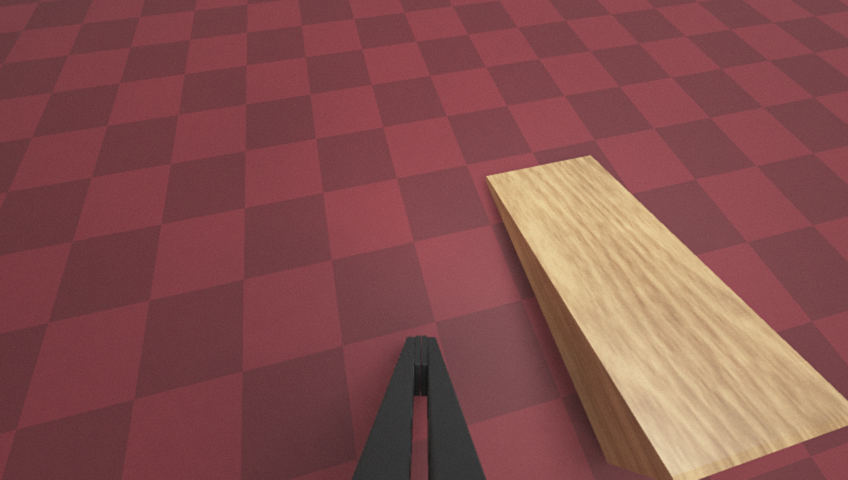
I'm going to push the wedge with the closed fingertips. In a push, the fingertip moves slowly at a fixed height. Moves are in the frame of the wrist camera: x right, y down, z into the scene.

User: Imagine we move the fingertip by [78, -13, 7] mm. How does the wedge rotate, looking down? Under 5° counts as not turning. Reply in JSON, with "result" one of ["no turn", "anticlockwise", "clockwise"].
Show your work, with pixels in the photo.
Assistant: The push goes from [421, 349] to [630, 309].
In the photo, it goes mostly right.
The center of mass is at [631, 306]. Projected to the push's height, it's at [623, 310].
The push's line passes through the center of mass.
Pushing right, through the center of mass, slides it with almost no turn.
Answer: {"result": "no turn"}

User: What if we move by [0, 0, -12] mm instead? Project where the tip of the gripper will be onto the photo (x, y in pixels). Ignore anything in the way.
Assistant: [420, 363]

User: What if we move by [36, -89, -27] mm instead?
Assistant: [555, 49]

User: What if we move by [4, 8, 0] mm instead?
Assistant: [432, 373]
